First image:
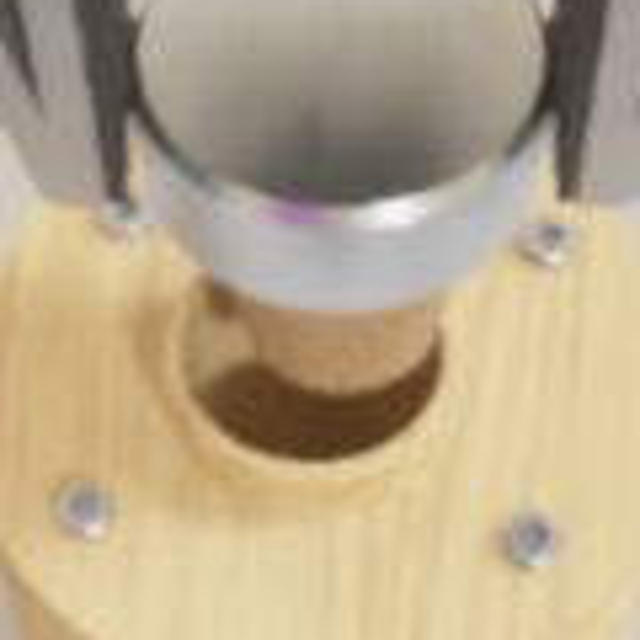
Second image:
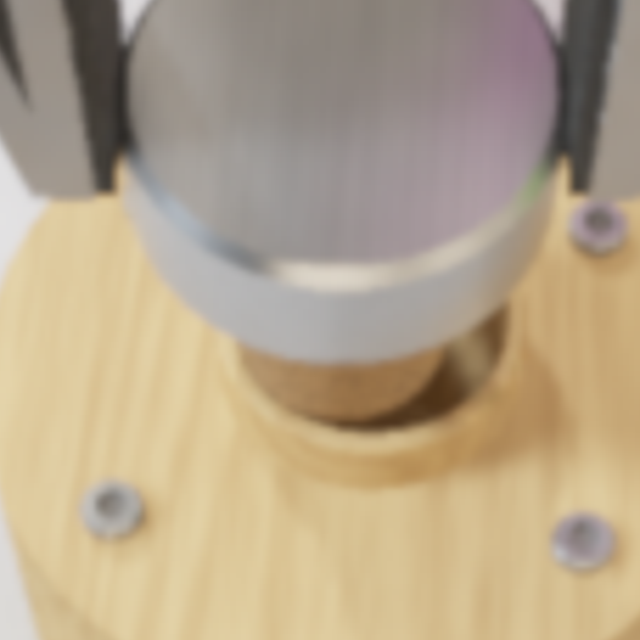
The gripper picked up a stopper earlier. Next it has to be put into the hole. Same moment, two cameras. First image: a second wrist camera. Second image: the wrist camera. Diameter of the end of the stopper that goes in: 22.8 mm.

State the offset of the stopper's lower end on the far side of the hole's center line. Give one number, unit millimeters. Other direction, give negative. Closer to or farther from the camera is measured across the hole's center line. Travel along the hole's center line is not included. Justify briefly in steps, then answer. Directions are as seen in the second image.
The second image: leading end at (341,328), hole at (371,314)
The first image: leading end at (341,310), hole at (313,349)
Let g be the gap along the axis, d the offset away from the second image's camera, and s the offset to the right in the second image
s ≈ -2.5 mm
In the second image it looks -1.1 mm out along the axis: 0.59 g + 0.81 d + 0.01 s = -1.1
In the first image it looks 3.2 mm out along the axis: 0.57 g - 0.82 d + 0.03 s = 3.2
Solving: g = 1.9 mm, d = -2.7 mm
=> -2.7
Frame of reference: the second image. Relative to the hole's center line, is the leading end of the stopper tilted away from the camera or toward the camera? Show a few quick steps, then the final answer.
If it were straight, the stopper would be seen about 36° from end-on
It's seen about 33° from end-on
Its back end leans 36 - 33 = 3° toward the camera, so its leading end points away from the camera
=> away
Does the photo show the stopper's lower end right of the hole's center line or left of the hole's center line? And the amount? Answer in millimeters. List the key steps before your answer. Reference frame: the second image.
Leading end at (341,328), hole at (371,314)
Gap along the axis ≈ 1.9 mm
Pushed straight in, it lands at (341,341)
Its miss has a component of 29.6 px left
Scale that way ≈ 11.95 px/mm
Offset = 29.6 / 11.95 = 2.5 mm
=> left, 2.5 mm
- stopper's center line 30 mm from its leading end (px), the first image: (341,47)
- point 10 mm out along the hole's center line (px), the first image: (311,277)
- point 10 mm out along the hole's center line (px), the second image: (373,237)
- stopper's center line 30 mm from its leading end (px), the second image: (342,83)
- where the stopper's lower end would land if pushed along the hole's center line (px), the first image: (341,323)
